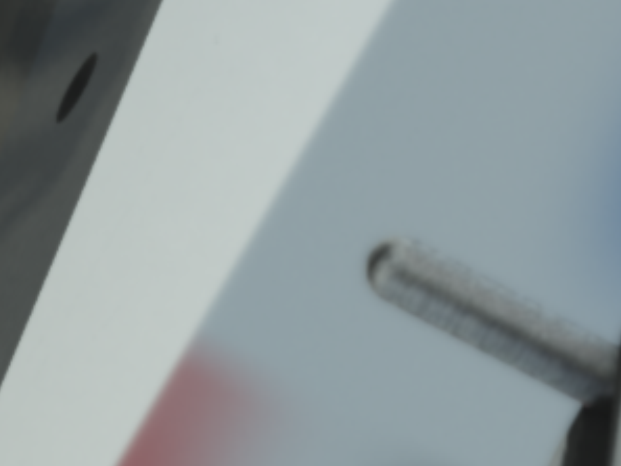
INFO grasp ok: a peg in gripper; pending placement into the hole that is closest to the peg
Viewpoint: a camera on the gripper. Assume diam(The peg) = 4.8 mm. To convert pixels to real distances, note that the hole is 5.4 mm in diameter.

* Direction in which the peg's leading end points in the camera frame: [-0.87, -0.47, -0.13]
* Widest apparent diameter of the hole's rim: 80 px
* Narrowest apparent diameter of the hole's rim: 15 px
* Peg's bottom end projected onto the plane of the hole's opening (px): (65, 92)
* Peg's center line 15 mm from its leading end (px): (567, 357)
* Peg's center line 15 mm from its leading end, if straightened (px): (566, 358)
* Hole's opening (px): (76, 87)
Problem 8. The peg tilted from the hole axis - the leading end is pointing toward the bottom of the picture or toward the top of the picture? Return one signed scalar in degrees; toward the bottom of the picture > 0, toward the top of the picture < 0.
0.4
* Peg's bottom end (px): (368, 253)
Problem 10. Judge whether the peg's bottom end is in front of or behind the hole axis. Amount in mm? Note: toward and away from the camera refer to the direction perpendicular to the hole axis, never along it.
In front, 2.6 mm
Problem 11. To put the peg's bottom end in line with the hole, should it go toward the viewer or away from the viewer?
Away
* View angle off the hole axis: 79.6°
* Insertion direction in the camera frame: [-0.87, -0.47, -0.13]
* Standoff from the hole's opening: 22.2 mm
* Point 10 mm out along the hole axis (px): (212, 160)
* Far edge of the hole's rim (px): (83, 91)
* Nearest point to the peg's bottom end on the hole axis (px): (373, 245)
